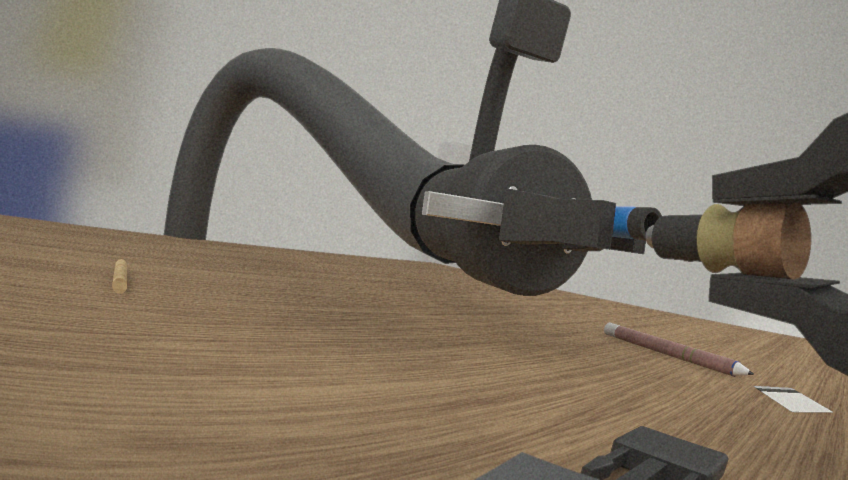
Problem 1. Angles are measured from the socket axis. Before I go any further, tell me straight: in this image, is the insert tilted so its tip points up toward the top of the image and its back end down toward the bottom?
No
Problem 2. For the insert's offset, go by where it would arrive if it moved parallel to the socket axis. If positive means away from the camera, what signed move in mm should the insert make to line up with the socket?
+10.5 mm
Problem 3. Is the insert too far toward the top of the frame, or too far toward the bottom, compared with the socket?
Too far toward the bottom
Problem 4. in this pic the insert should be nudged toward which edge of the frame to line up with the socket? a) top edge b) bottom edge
a
